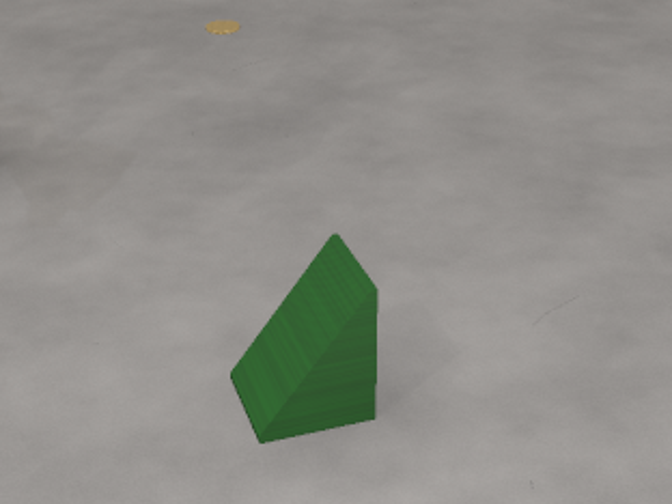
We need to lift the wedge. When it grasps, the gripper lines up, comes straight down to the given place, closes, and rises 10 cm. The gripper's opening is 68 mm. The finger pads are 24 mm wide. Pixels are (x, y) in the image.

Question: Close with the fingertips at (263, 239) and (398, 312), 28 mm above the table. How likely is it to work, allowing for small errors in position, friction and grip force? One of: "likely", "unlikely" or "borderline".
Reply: unlikely
